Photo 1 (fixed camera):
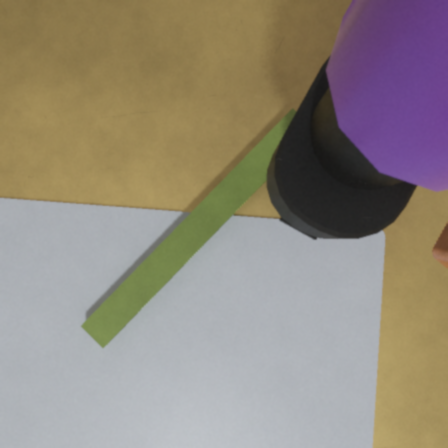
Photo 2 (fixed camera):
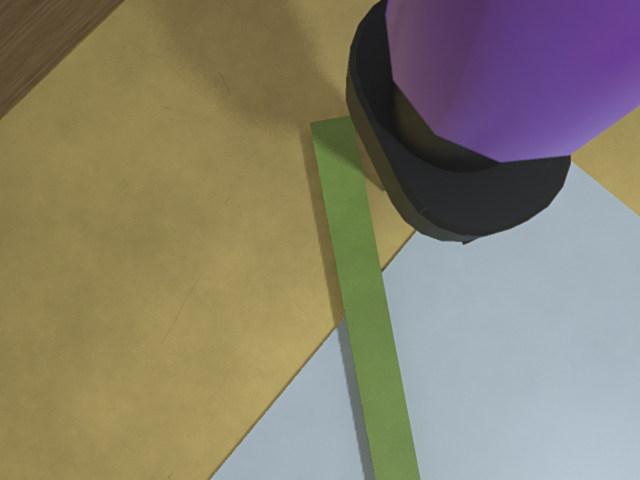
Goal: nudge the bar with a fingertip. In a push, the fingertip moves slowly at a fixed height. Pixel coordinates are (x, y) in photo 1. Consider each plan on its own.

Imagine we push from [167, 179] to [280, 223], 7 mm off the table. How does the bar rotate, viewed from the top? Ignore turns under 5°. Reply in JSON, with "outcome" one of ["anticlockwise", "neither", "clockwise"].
{"outcome": "clockwise"}

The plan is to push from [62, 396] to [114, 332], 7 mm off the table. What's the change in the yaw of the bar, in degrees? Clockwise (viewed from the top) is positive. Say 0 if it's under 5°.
0

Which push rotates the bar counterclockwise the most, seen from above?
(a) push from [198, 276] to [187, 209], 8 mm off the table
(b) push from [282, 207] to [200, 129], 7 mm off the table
(b)
